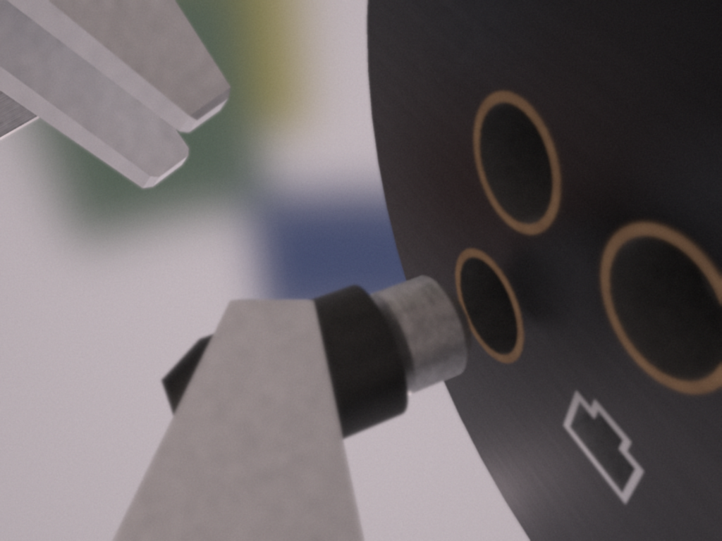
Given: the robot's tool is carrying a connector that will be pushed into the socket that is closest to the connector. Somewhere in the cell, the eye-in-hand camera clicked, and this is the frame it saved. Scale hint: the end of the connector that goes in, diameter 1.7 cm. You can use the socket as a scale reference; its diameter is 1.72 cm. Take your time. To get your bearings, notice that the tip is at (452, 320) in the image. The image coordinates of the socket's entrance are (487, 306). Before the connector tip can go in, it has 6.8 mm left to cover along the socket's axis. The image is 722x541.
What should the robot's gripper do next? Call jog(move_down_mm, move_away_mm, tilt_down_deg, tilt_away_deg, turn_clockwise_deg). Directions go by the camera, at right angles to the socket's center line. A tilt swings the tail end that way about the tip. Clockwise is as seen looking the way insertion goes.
jog(-0.1, 0.0, 0, 0, 0)

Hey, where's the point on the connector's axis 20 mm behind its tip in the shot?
(340, 363)

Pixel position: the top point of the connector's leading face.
(438, 286)

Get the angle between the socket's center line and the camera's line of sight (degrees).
64°

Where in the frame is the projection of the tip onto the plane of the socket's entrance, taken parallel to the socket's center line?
(487, 306)

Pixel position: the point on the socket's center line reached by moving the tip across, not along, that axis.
(452, 319)

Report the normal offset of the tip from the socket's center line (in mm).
0 mm
